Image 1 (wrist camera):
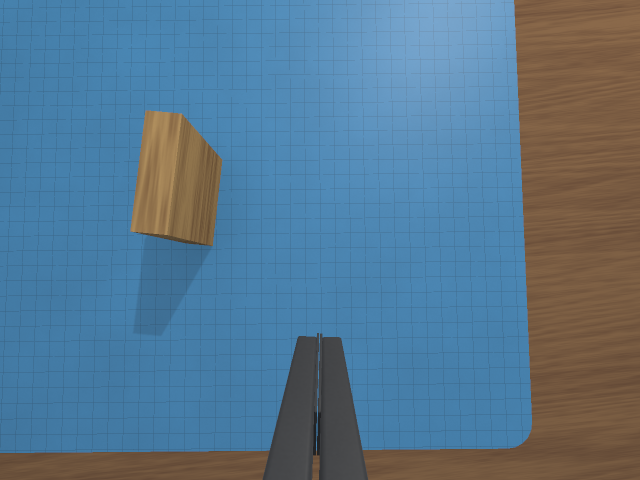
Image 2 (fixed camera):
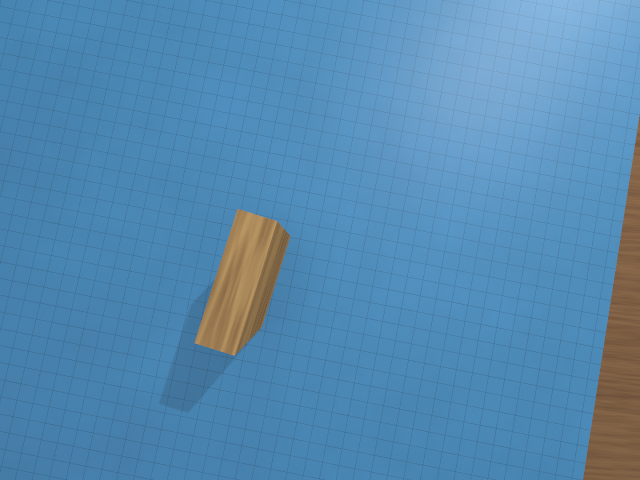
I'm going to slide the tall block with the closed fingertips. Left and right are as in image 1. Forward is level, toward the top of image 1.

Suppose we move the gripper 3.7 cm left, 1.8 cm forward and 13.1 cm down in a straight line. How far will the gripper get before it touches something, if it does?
All the way
